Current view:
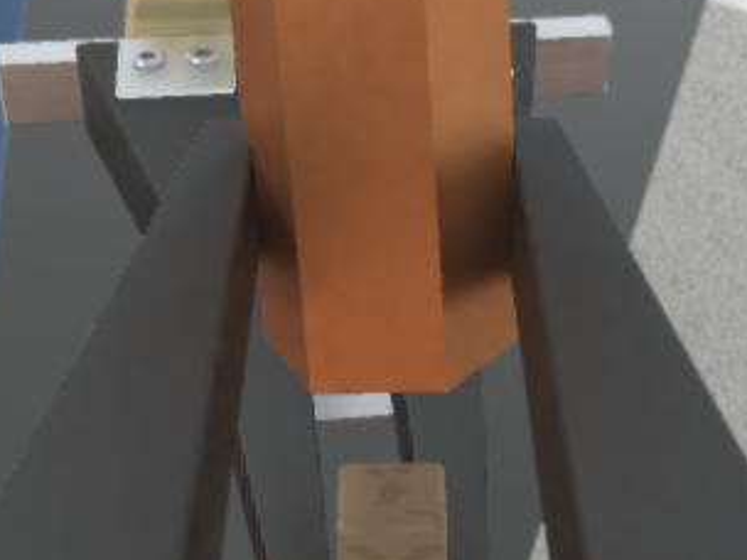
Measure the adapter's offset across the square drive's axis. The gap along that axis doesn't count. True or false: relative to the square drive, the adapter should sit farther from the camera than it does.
False

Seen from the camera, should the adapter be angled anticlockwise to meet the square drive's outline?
Yes

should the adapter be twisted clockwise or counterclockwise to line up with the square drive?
counterclockwise

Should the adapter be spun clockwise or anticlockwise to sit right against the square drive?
anticlockwise

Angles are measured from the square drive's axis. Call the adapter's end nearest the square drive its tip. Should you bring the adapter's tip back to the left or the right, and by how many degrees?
The left, 4°

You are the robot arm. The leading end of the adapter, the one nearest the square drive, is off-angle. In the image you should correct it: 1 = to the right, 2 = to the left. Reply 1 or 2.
2

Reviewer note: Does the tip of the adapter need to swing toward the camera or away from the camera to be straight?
The tip needs to swing 7° away from the camera.
